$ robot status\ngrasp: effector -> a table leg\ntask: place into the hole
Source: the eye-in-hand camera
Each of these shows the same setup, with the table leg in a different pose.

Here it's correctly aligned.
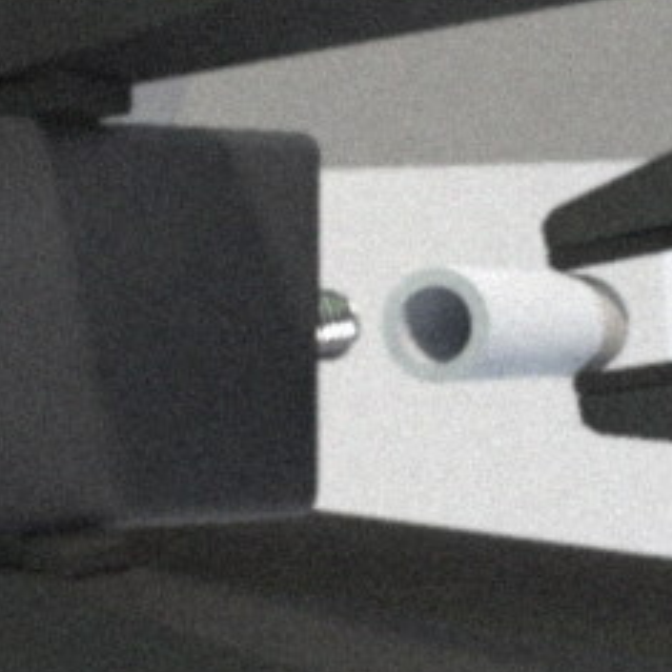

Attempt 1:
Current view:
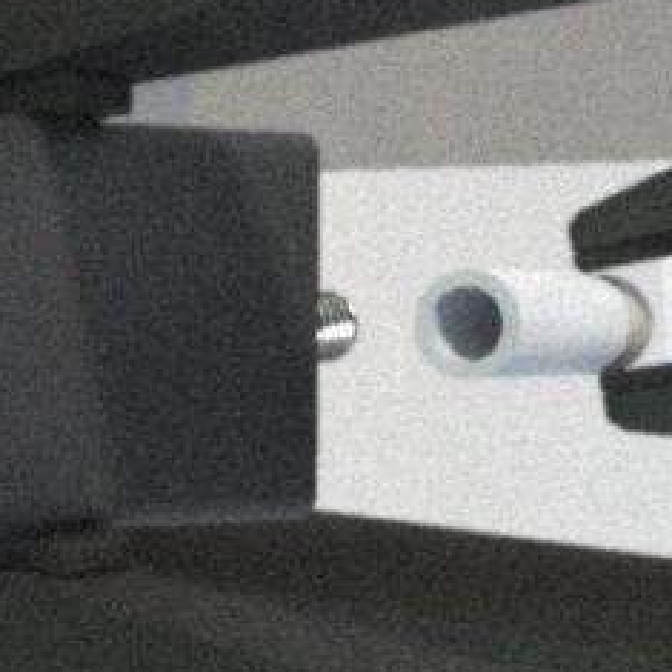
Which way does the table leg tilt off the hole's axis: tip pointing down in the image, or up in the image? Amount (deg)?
0 deg
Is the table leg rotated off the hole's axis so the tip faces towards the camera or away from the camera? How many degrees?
0 deg
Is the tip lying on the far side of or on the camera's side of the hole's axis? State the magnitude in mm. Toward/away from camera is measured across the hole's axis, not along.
0.0 mm
